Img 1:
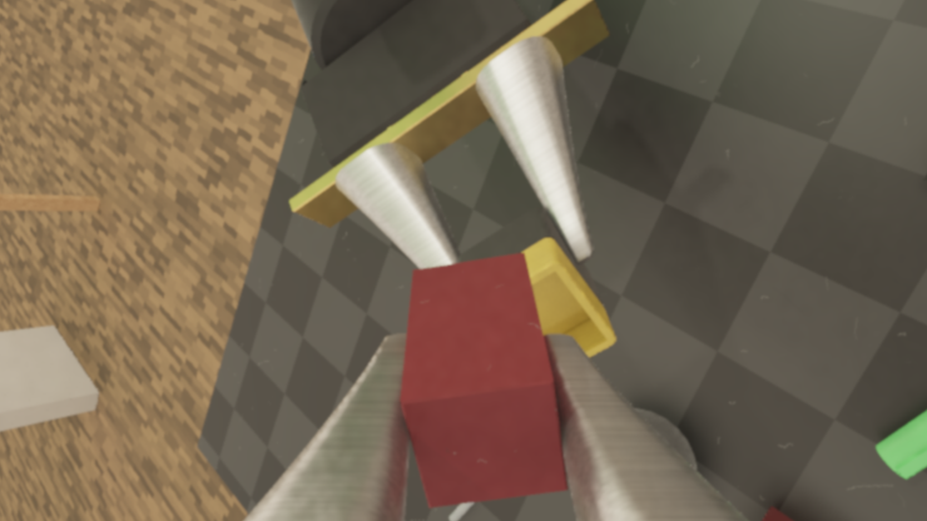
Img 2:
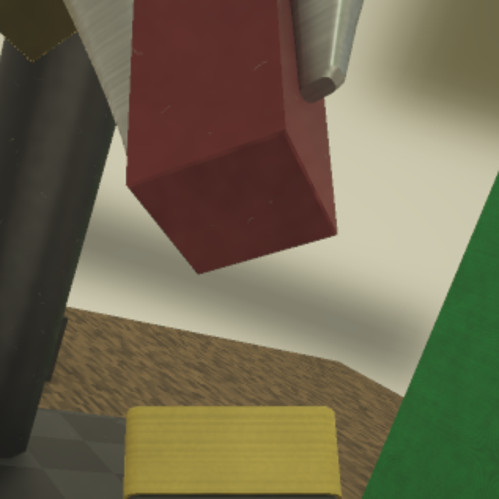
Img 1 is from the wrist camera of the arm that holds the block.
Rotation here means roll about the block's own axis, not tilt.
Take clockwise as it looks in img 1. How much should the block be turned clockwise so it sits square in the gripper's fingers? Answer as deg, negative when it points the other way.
10

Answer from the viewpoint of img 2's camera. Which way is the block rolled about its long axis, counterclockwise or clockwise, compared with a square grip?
Clockwise

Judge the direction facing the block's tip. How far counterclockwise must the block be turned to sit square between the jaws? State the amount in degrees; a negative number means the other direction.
10

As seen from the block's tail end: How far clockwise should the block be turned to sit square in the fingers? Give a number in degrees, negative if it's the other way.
10
